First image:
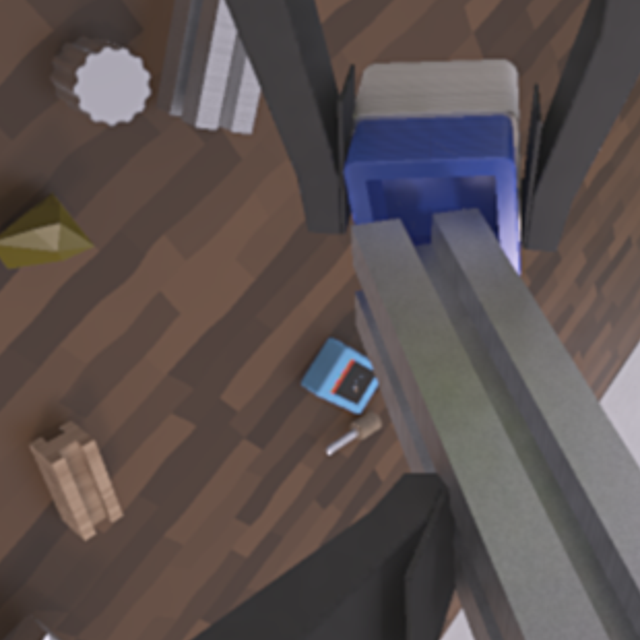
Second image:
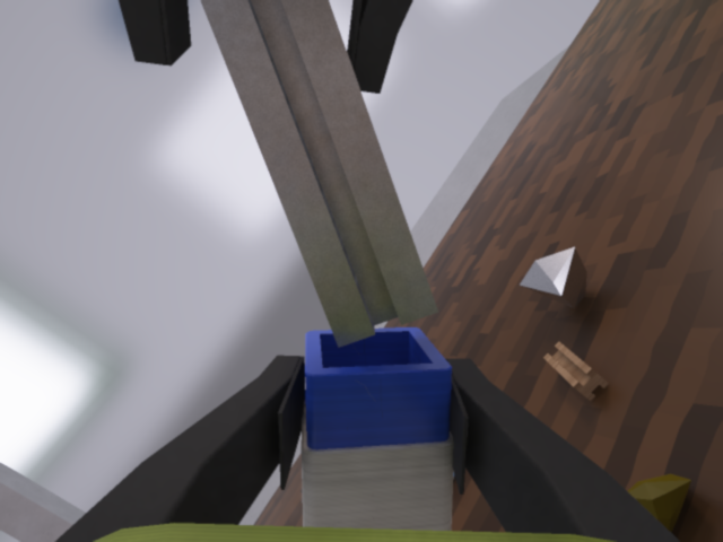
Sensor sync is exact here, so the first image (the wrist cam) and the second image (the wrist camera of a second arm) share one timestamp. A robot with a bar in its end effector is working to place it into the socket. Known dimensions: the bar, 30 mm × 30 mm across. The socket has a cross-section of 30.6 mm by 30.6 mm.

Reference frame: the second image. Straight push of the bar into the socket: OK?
No. Swing the bar's back end 20° right, pivoting on its tip. Roll it 7° counterclockwise, as seen from its back end. Move the bar 4.5 mm left and 5.4 mm closer to the camera. Then push it straight in.
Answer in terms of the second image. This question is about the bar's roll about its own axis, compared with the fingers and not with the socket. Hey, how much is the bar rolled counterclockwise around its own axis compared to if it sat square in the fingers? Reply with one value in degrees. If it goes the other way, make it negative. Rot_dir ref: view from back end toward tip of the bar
-8
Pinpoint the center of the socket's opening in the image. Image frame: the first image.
[437, 230]
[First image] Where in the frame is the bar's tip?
[415, 268]
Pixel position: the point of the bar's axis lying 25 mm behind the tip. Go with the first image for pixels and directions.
[447, 334]
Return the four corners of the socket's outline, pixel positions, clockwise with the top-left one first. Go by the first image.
[365, 180], [495, 175], [502, 276], [384, 281]
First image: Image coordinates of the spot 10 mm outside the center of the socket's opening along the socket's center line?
[435, 255]
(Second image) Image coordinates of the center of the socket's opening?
[370, 347]
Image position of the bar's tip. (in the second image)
[385, 315]
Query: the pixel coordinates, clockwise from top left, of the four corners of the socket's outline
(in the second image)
[319, 333], [408, 330], [433, 363], [322, 368]
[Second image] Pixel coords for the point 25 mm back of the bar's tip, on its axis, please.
[357, 241]
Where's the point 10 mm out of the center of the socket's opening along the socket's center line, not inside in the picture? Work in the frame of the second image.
[371, 315]
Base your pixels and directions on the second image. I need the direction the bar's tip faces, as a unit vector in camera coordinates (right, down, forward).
[0.35, 0.92, 0.17]
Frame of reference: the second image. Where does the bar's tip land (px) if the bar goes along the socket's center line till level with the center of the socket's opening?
[385, 341]
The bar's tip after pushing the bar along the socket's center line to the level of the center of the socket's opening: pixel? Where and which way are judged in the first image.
[418, 247]
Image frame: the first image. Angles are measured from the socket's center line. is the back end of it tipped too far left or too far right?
right
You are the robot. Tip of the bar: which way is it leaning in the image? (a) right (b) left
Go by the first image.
b
